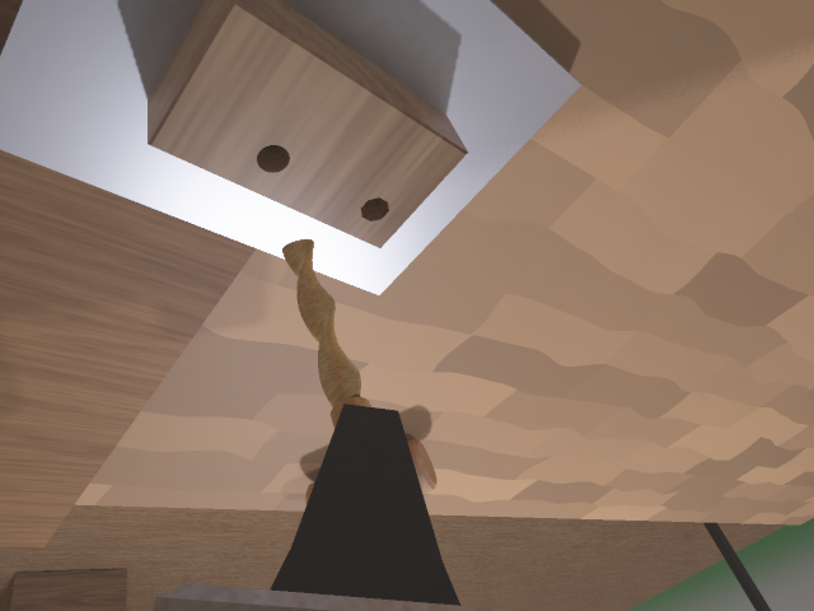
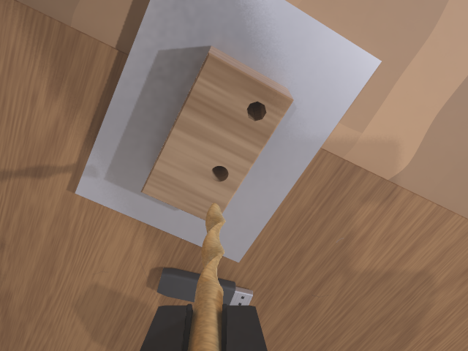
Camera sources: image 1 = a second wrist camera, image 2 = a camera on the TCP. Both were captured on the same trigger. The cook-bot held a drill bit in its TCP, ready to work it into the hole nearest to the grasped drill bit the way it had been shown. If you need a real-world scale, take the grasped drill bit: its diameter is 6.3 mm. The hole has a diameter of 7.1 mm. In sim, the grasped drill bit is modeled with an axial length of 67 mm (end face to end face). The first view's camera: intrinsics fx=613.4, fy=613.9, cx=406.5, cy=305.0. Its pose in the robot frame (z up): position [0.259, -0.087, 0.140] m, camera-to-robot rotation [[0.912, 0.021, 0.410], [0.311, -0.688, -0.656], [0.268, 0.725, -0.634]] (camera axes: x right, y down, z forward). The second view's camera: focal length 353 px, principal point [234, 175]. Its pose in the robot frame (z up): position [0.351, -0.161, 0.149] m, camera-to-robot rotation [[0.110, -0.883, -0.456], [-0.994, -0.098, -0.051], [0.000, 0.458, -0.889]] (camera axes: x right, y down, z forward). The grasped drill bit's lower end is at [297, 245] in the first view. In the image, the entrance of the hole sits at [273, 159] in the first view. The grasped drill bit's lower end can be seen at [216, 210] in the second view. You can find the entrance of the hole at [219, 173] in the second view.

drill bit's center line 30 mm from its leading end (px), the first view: [337, 369]
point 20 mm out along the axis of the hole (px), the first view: [286, 217]
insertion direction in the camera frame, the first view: [-0.27, -0.73, 0.63]
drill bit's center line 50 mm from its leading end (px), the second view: [205, 335]
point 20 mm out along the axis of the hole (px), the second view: [217, 199]
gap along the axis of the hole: 28.5 mm
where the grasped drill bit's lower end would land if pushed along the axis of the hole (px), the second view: [219, 171]
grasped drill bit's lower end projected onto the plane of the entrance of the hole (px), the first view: [277, 159]

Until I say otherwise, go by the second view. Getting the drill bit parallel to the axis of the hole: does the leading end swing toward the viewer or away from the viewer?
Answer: toward

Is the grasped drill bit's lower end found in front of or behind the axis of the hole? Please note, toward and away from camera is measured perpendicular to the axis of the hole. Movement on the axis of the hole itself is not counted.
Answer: in front

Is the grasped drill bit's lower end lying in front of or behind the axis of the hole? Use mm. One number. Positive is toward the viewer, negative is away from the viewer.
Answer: 0.9
